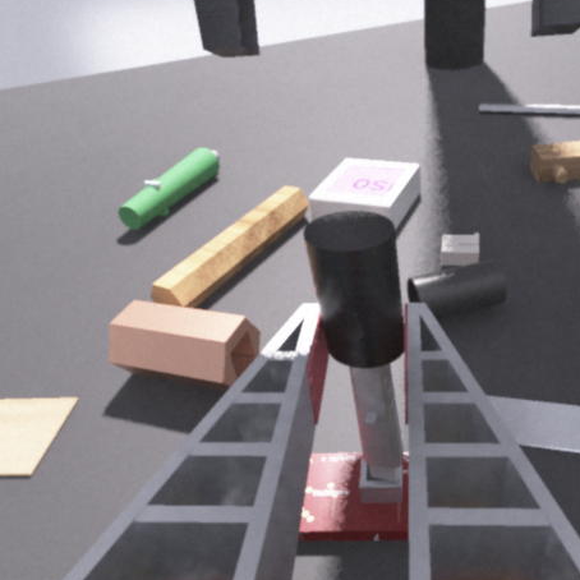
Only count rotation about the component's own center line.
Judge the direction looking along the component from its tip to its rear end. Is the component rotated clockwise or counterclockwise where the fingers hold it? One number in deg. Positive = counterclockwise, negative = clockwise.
12
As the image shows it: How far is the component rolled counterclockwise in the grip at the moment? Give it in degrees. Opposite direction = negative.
-12
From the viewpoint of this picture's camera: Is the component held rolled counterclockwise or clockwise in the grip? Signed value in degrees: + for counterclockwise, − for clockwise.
-12
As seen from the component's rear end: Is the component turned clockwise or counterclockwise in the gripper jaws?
clockwise
